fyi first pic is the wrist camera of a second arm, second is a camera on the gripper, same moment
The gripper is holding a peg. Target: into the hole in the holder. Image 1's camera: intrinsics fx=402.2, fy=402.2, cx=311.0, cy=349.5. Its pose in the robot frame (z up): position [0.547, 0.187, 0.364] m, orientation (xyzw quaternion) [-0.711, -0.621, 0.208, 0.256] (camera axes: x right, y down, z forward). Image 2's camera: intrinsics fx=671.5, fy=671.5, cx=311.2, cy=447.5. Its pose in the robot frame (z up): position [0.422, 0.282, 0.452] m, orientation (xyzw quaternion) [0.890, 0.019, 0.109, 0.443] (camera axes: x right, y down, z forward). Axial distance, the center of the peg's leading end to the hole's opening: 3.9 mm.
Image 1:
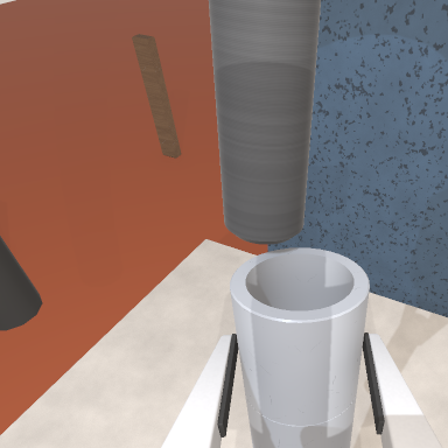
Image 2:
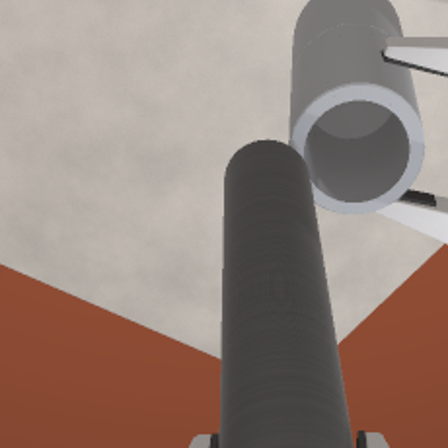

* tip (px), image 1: (264, 228)
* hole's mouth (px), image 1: (300, 279)
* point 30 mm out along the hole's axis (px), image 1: (298, 146)
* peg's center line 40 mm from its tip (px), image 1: (265, 50)
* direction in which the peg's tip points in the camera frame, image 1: [-0.09, 0.71, 0.70]
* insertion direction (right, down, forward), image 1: [-0.01, 0.75, 0.66]
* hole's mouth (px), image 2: (356, 154)
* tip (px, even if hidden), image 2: (267, 179)
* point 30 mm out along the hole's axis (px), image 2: (362, 223)
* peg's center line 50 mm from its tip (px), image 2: (275, 297)
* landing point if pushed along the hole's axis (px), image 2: (267, 171)
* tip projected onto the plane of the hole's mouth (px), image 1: (265, 241)
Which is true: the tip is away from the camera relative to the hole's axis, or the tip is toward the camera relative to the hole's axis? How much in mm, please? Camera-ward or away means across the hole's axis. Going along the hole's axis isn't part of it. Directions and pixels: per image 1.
away, 21 mm
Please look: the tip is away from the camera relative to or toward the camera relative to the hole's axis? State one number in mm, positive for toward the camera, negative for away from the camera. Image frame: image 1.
-21
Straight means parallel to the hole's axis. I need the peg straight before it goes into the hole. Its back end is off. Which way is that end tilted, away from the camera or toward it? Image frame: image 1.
Toward the camera.
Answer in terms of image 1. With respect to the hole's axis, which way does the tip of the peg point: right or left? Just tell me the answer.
left
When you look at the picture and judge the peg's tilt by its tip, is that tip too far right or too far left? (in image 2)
The tip is too far left.
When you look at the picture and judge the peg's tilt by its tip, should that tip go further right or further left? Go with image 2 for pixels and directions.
The tip should go further right.
